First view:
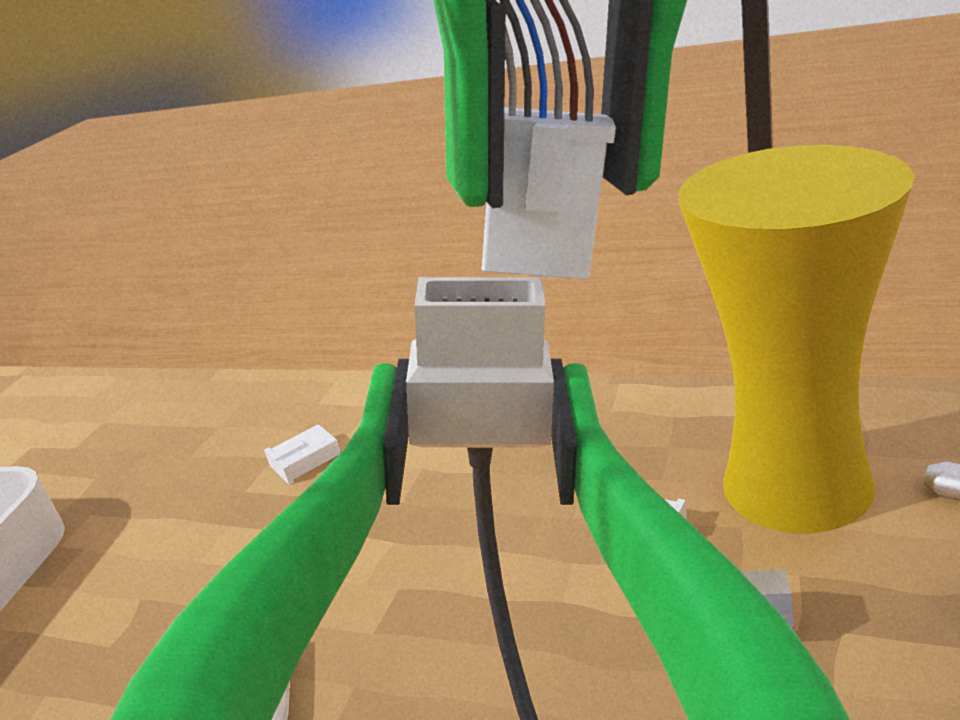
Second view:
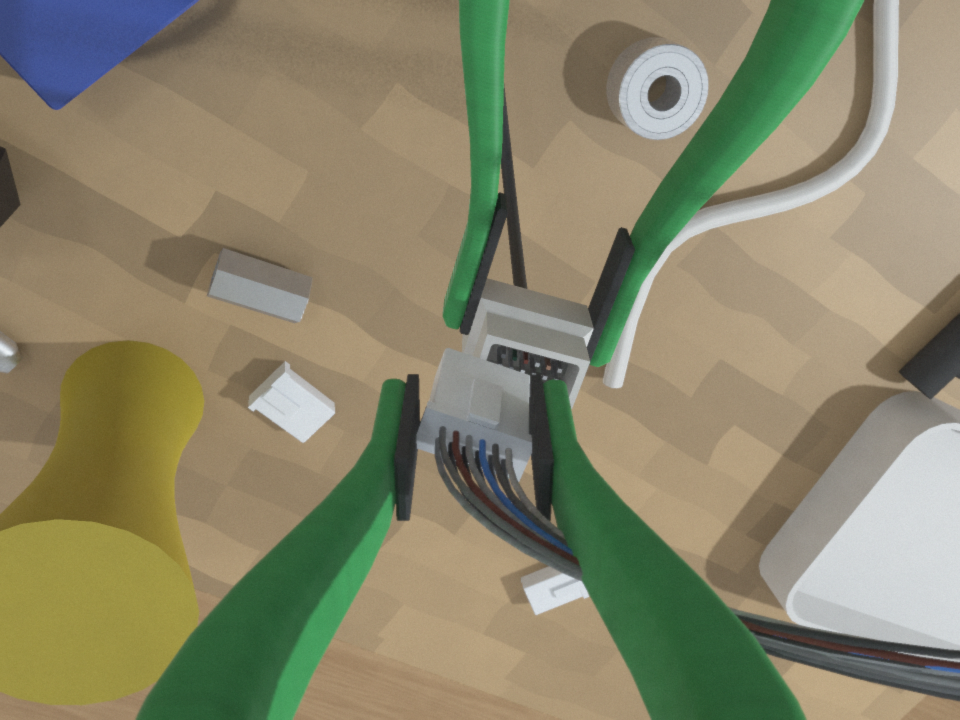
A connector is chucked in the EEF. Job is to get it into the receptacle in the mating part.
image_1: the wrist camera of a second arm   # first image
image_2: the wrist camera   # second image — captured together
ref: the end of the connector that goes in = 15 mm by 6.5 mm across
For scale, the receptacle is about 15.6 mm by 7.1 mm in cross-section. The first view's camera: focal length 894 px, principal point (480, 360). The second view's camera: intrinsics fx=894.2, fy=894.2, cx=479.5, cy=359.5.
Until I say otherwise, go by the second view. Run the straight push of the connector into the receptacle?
Not yet. Tilt the connector's back end 4 deg to the right, pivoting on its leading end. Turn it 3 deg anticlockwise, as seen from its back end. Move the connector 0.8 cm to the right and 0.1 cm further from the camera. Then slide it straight in.
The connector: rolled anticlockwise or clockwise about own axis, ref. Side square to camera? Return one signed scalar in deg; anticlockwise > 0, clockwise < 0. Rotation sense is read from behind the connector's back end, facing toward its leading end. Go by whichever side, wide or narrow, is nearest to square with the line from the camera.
-12
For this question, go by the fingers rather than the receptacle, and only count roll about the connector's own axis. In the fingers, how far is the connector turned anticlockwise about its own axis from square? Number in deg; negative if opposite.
-19
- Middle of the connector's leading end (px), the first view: (535, 267)
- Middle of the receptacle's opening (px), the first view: (480, 291)
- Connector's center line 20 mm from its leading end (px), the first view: (549, 126)
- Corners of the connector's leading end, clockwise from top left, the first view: (483, 255), (586, 263), (589, 280), (481, 272)
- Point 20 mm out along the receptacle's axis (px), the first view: (480, 152)
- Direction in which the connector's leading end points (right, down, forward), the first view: [-0.06, 0.88, 0.47]
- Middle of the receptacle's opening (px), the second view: (530, 372)
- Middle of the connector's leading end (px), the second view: (482, 377)
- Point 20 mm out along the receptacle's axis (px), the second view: (537, 433)
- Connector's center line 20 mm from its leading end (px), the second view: (474, 440)
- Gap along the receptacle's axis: 0.3 cm
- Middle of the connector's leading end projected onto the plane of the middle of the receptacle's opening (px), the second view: (482, 369)
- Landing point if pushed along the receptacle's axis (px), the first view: (534, 285)
